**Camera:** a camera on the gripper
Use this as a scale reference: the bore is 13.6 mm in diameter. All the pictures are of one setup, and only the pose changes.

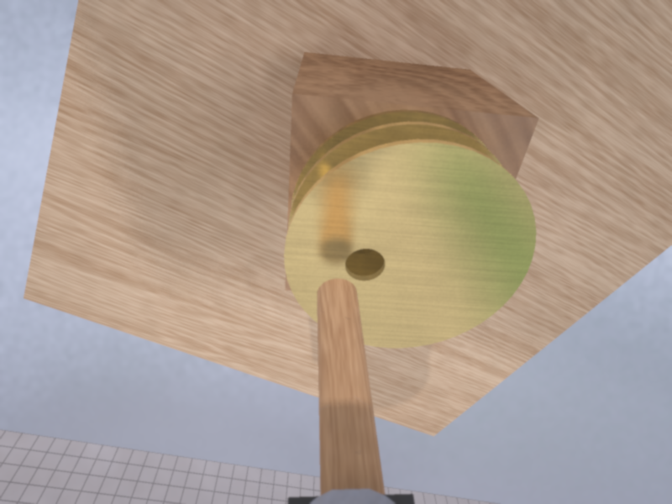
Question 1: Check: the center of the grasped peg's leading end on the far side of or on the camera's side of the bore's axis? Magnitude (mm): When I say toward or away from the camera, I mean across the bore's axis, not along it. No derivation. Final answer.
Far side, 1.5 mm

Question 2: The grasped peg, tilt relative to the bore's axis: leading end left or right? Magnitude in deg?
Left, 2°

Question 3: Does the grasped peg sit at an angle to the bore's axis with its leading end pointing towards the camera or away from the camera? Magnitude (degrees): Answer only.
Towards, 1°
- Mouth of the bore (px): (365, 265)
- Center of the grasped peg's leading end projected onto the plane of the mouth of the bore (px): (336, 270)

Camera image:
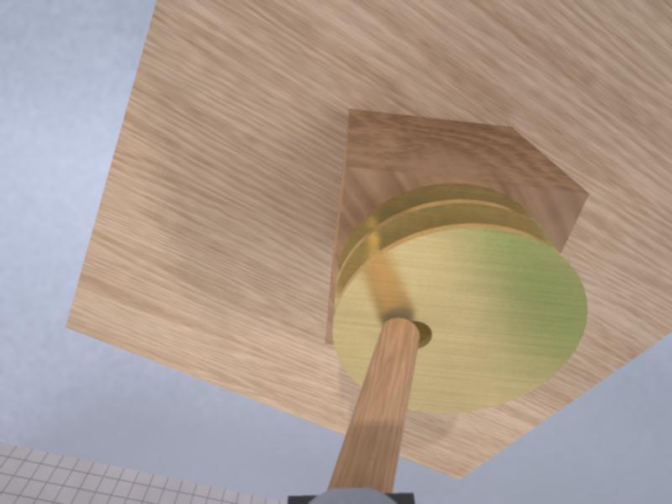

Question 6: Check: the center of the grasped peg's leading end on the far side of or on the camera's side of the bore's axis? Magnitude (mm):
Camera's side, 4.8 mm

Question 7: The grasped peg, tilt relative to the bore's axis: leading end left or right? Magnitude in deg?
Right, 12°

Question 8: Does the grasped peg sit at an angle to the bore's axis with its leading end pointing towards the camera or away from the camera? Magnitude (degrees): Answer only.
Away, 12°
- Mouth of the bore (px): (412, 335)
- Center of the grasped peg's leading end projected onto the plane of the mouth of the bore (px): (399, 326)

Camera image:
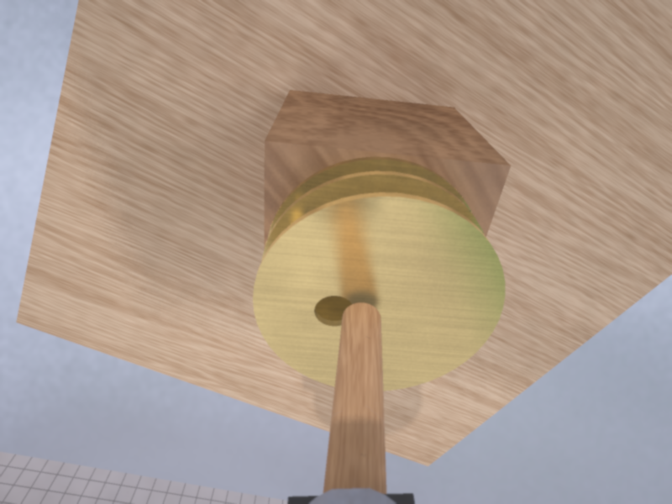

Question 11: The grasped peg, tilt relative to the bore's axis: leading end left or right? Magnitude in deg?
Right, 4°

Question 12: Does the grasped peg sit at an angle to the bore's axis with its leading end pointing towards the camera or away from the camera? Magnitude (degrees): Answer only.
Away, 6°
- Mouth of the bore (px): (334, 311)
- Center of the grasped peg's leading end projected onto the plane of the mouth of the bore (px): (361, 311)

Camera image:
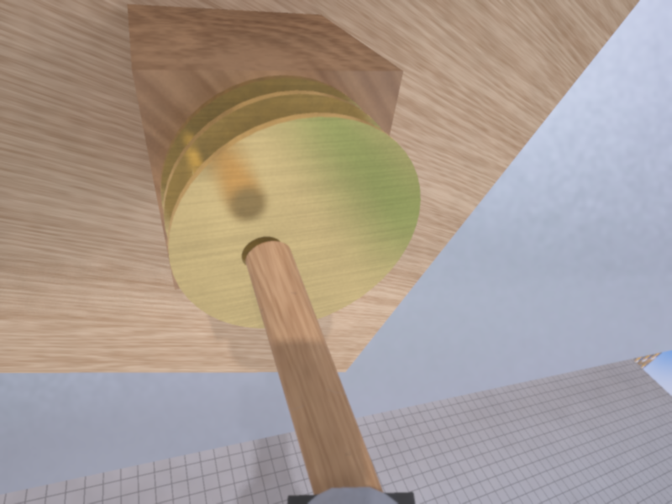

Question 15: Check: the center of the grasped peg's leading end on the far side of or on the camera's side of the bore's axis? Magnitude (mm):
Camera's side, 10.7 mm

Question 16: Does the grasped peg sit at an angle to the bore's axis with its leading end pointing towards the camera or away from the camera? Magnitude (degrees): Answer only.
Towards, 10°
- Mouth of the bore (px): (263, 253)
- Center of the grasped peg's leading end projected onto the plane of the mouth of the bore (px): (257, 227)
